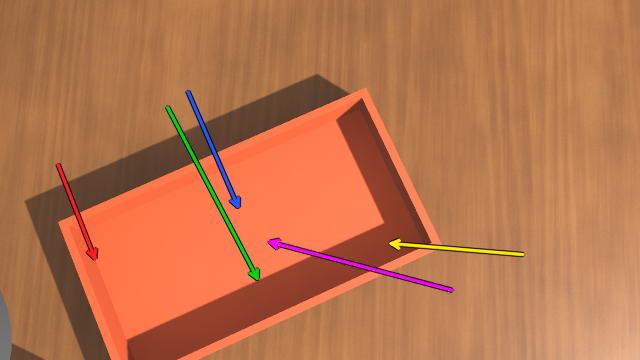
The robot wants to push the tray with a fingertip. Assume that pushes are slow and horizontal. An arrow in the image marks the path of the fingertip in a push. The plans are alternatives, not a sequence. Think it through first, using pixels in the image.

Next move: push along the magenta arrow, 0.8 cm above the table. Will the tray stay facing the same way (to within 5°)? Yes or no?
Center of mass: (253, 237)
Path: (451, 290) to (270, 242)
The line of the push goes through the center of mass.
The fingertip meets that side 51° from head-on, so it slides along it, and the force ends up right of the center of mass.
That turns it counterclockwise.
Answer: No

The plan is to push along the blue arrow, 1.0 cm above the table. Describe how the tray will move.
Center of mass: (253, 237)
Path: (188, 91) to (237, 206)
Looking along the push, its line passes 0.1 cm right of the center of mass.
That leaves almost no lever to turn it.
Answer: It slides along with almost no turn.
